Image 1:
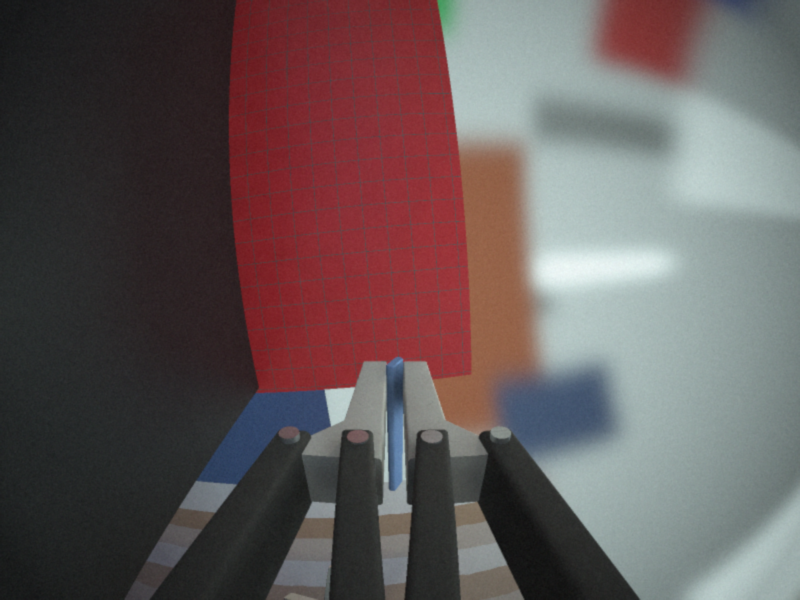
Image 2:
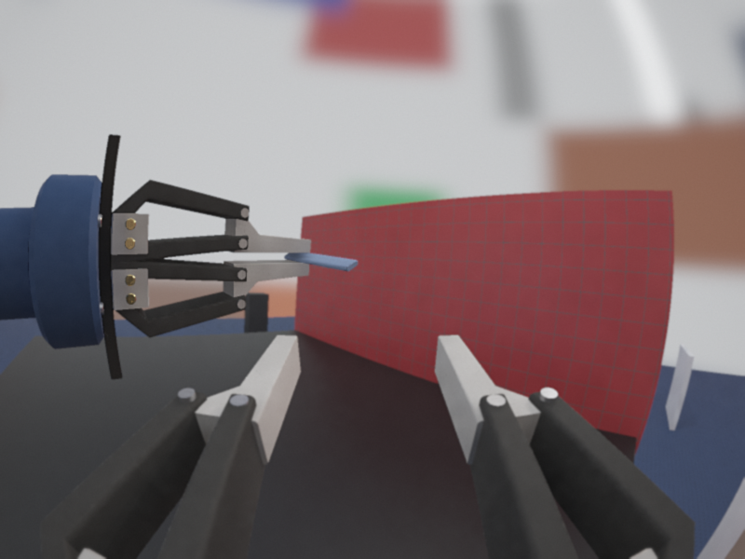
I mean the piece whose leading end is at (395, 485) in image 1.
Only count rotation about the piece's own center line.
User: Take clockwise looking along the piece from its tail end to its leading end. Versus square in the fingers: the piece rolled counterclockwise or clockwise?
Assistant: Clockwise
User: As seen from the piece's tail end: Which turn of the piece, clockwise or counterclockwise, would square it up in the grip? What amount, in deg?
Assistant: 28° counterclockwise
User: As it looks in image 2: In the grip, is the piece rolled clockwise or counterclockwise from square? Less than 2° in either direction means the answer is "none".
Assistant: Counterclockwise
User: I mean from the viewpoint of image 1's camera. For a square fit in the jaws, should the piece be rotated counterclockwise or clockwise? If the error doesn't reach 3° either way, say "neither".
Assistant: Counterclockwise
